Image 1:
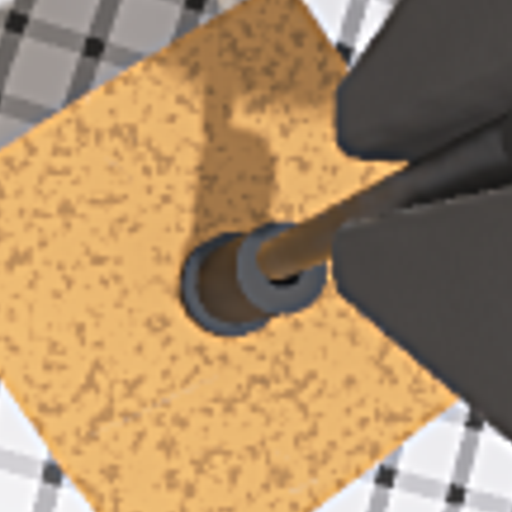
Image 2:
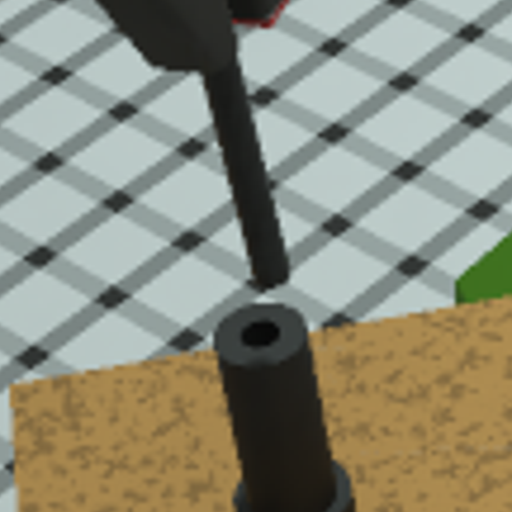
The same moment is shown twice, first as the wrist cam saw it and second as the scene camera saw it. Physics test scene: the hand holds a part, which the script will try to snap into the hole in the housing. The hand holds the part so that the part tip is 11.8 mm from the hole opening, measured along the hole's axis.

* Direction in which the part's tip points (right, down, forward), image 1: [-0.35, 0.05, 0.93]
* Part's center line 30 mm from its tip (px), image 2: (228, 102)
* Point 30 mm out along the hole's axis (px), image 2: (225, 163)
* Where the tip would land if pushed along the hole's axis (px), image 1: (255, 267)
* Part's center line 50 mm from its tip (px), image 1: (441, 181)

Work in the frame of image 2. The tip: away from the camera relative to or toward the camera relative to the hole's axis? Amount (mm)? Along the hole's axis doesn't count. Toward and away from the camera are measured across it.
Toward, 2.2 mm

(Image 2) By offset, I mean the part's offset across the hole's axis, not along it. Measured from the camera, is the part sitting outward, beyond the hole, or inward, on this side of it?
Inward
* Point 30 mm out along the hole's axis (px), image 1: (352, 243)
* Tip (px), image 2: (272, 275)
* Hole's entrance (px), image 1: (283, 267)
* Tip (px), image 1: (276, 259)
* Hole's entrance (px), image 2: (260, 334)

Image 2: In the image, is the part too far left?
No

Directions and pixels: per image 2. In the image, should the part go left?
Yes
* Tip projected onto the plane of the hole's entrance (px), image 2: (285, 340)

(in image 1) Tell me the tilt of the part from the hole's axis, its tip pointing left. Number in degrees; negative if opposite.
1.4

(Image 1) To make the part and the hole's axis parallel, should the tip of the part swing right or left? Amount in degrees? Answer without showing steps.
Right, 1.4°
